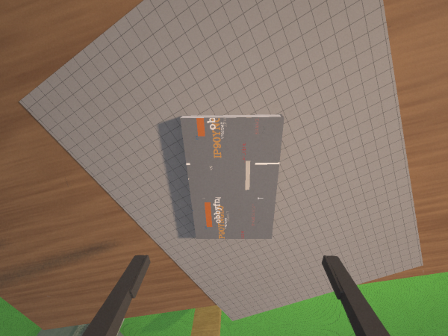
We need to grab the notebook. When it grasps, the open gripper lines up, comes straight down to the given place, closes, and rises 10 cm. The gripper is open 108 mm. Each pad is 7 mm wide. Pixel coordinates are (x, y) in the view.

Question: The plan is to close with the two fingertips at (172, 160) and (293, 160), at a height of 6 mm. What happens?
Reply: It's held firmly, and lifts cleanly.
